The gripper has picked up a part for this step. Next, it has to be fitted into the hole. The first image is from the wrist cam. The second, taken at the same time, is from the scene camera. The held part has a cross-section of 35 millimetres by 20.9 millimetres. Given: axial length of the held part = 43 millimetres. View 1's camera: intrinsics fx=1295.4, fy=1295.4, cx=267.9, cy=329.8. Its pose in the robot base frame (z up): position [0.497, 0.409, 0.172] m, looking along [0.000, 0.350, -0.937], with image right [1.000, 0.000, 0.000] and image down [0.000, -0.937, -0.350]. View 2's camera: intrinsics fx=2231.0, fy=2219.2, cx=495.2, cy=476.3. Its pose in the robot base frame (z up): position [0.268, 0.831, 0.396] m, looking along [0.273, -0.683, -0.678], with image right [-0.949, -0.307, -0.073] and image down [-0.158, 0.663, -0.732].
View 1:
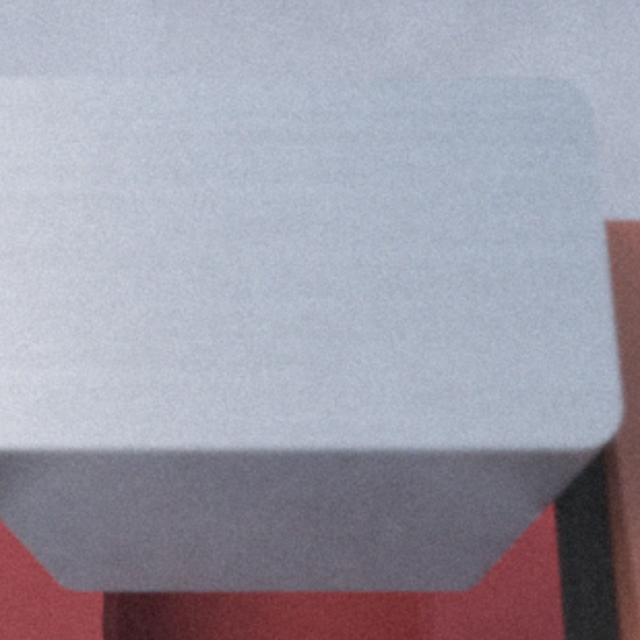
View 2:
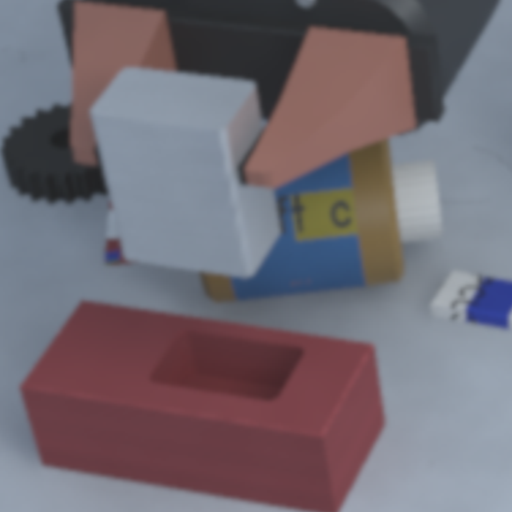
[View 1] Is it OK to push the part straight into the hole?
Yes. It's lined up and straight, so guide it straight in.
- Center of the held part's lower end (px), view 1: (268, 464)
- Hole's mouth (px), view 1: (269, 554)
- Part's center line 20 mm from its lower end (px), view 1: (268, 389)
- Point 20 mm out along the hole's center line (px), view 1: (269, 515)
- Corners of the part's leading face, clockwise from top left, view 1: (63, 345), (473, 345), (487, 591), (49, 591)
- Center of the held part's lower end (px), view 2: (202, 243)
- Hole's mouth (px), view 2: (226, 364)
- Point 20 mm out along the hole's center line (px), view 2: (214, 304)
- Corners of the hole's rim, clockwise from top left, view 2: (180, 328), (307, 347), (275, 402), (145, 381)
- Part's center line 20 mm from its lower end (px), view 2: (189, 177)
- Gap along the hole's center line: 39.4 mm
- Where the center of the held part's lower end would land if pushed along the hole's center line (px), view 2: (227, 364)
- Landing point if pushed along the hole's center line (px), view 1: (268, 554)
